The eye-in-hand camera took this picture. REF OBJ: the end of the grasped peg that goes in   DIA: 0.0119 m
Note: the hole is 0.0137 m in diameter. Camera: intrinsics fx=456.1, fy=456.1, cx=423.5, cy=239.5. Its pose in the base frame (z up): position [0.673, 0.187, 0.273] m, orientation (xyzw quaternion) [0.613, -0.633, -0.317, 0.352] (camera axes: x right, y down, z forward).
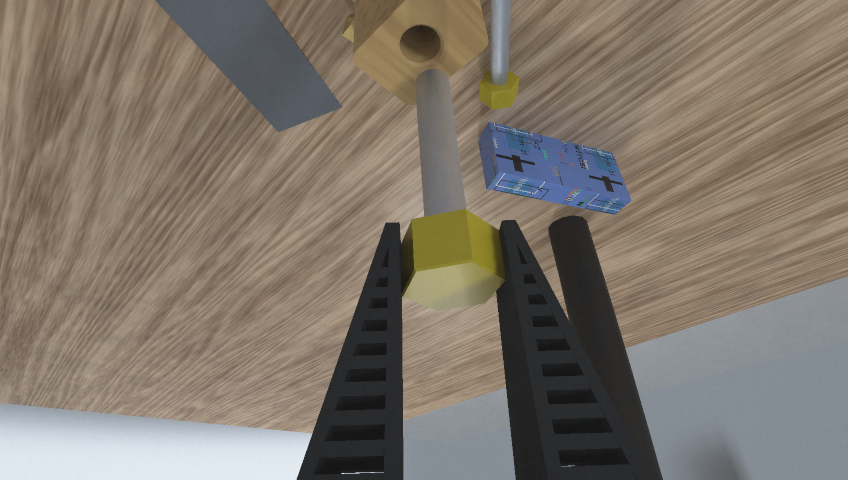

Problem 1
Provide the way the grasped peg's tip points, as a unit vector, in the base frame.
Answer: [0.00, 0.00, -1.00]
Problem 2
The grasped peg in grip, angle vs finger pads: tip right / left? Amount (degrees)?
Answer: left, 1 deg
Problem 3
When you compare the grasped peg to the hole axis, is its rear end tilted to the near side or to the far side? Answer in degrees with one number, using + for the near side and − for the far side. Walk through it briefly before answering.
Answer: If it were straight, the grasped peg would be seen about 38° from end-on
It's seen about 38° from end-on
Its rear end leans 38 - 38 = 0°
=> 0
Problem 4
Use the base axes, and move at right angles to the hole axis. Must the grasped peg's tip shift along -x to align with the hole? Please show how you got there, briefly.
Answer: Move right ≈ -2.8 mm, along [0.08, -1.00, 0.00]
Move to the far side ≈ -11.5 mm, along [-1.00, -0.08, 0.00]
x: -2.8 × 0.08 + -11.5 × -1.0 = 11.3 mm
=> no
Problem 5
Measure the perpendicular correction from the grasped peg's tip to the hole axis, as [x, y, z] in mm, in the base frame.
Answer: [11.2, 3.7, 0.0]
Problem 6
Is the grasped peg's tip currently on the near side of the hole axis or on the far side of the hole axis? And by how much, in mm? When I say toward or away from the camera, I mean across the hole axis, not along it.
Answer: far side, 11.5 mm
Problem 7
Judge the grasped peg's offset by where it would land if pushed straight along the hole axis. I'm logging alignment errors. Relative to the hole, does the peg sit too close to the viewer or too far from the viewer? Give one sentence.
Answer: It sits too far from the viewer.
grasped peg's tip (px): (432, 83)
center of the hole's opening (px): (420, 46)
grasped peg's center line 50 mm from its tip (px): (443, 196)
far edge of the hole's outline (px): (422, 64)
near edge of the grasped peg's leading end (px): (430, 69)
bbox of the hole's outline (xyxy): [399, 27, 440, 64]
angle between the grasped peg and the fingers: 2 deg
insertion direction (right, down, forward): [-0.06, -0.83, 0.55]
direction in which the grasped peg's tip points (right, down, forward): [-0.06, -0.83, 0.55]
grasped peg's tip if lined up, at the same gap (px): (421, 55)
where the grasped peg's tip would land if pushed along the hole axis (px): (431, 75)
